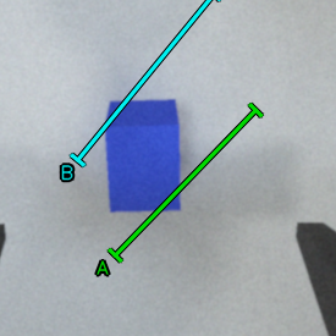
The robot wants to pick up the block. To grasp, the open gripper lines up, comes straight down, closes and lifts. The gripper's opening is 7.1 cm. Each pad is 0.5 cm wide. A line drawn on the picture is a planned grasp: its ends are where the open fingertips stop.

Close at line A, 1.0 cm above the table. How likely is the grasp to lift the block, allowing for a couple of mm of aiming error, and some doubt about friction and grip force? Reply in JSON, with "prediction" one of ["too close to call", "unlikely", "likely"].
{"prediction": "unlikely"}
